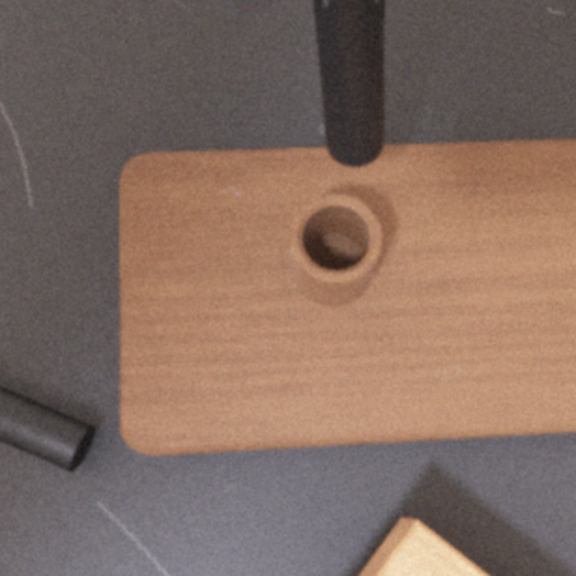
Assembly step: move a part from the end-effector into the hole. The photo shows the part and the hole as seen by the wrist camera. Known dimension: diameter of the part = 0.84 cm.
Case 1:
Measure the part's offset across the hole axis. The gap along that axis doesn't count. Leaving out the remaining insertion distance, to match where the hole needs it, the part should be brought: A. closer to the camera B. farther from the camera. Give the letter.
A
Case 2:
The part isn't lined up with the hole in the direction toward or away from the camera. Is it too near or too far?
Too far
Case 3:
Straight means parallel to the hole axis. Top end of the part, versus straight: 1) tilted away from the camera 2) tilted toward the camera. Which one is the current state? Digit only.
1
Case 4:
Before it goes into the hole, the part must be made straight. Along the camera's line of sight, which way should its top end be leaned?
Toward the camera
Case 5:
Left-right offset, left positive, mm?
-1 mm
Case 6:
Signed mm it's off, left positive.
-1 mm
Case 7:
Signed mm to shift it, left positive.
1 mm
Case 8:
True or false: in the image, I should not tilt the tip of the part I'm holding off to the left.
False
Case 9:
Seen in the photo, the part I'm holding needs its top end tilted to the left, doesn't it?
No
